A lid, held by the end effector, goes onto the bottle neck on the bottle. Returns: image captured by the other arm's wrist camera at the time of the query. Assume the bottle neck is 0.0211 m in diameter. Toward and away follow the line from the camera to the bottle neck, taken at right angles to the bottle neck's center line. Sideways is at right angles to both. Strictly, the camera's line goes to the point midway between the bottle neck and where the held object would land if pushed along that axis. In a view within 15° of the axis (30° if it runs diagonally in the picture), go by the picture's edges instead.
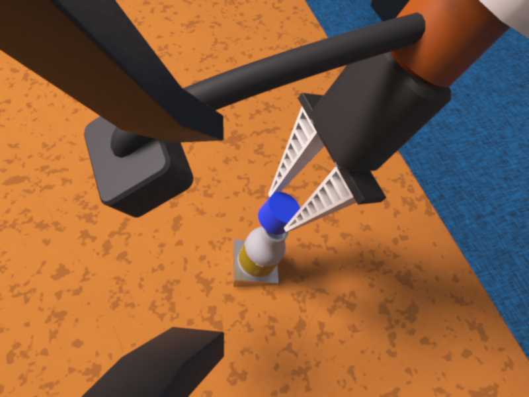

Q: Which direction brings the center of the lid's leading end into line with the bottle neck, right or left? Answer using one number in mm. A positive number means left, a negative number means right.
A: -6

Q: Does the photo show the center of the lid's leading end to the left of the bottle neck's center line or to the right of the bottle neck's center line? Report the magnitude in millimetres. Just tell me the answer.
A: Left, 6 mm

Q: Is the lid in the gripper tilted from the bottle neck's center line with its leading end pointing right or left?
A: Left

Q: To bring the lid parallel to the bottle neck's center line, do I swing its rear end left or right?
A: Left

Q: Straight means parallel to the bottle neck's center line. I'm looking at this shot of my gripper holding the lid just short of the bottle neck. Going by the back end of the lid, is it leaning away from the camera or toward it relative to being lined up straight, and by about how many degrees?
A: Away from the camera, 6°

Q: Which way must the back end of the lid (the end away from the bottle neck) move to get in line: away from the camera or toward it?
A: Toward it

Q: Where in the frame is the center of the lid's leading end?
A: (273, 219)

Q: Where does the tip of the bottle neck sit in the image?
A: (276, 229)

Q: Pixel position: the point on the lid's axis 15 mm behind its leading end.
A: (282, 209)

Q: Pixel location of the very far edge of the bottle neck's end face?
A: (281, 221)

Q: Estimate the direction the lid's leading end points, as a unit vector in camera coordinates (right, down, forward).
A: [-0.44, 0.52, 0.73]

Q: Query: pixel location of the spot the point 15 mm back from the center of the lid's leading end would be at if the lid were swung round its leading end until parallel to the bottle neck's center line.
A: (279, 209)

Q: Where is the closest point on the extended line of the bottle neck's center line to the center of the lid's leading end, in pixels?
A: (280, 222)

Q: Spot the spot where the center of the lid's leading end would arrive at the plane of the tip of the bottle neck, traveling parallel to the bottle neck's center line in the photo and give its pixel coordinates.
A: (269, 226)
